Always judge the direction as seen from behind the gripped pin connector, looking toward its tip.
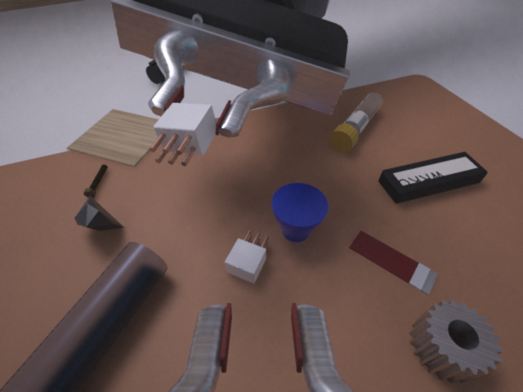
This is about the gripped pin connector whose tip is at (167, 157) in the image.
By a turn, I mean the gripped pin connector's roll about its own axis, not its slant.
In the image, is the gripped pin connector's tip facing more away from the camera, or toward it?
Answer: Toward
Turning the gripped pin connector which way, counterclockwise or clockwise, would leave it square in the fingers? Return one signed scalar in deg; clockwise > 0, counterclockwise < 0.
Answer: -19
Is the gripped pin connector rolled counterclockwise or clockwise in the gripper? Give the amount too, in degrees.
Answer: 19° clockwise
